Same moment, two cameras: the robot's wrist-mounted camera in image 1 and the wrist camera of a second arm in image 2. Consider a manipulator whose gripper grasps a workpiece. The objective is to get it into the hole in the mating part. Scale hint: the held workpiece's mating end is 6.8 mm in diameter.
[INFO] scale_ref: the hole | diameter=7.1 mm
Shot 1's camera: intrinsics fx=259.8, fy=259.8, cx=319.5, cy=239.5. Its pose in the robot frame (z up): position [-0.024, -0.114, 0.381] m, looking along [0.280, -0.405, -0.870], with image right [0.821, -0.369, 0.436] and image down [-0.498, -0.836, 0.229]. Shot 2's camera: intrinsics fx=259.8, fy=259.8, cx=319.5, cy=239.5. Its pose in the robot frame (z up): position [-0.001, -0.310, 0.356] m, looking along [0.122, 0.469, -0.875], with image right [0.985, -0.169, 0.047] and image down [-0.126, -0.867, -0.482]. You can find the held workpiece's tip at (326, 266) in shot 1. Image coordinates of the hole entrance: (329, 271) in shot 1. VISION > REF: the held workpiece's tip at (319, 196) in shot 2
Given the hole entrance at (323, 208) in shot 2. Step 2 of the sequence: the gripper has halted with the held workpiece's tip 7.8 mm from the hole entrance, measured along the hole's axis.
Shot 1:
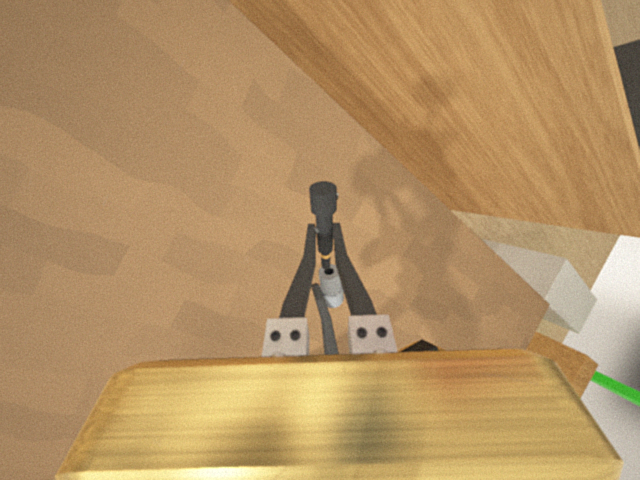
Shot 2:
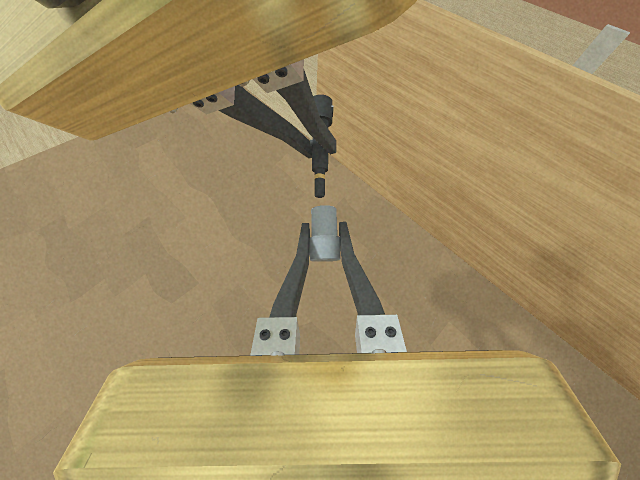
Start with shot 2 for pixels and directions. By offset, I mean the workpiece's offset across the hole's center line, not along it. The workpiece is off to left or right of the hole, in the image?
Left

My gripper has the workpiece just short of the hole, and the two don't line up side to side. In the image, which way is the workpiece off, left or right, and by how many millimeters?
Left, 2.5 mm

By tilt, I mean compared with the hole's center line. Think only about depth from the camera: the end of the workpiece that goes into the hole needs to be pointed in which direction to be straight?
Toward the camera

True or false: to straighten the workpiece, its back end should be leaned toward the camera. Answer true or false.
false

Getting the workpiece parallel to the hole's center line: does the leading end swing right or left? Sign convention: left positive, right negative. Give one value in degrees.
-2

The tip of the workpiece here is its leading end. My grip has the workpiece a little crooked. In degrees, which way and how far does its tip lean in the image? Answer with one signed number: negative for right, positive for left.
2°
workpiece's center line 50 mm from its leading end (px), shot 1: (323, 209)
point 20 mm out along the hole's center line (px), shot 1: (326, 251)
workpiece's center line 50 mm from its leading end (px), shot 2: (320, 122)
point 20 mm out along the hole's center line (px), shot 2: (322, 179)
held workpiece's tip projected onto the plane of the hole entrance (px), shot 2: (319, 208)
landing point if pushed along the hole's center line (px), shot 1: (326, 273)
